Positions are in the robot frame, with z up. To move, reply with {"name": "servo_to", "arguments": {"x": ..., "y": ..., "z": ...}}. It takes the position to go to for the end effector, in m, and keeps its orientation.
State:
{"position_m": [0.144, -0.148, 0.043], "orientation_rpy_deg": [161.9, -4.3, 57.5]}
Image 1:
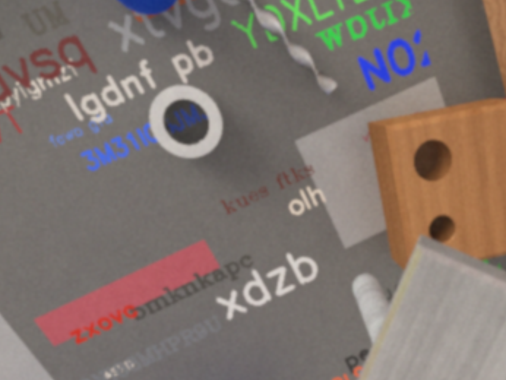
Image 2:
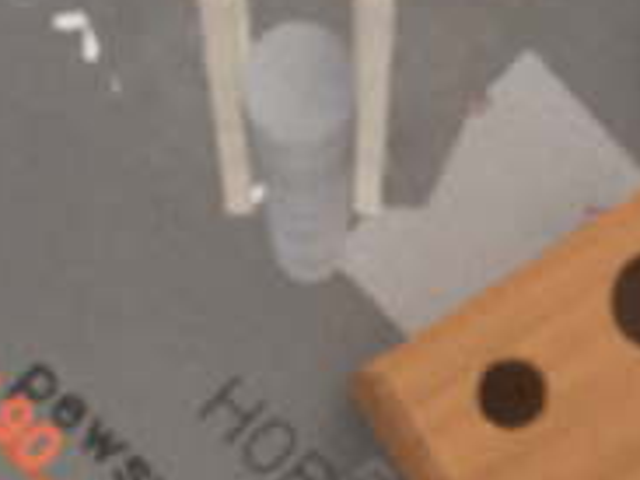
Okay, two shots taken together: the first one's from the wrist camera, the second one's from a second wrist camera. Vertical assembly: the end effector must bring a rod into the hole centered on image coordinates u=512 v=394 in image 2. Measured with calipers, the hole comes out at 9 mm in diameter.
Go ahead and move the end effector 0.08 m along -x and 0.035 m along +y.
{"name": "servo_to", "arguments": {"x": 0.064, "y": -0.113, "z": 0.043}}
